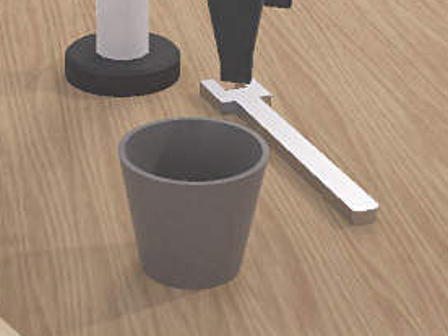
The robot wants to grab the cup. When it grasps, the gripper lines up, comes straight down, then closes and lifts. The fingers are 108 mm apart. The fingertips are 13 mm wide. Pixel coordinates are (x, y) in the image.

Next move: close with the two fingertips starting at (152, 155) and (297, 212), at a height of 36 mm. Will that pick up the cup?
No.
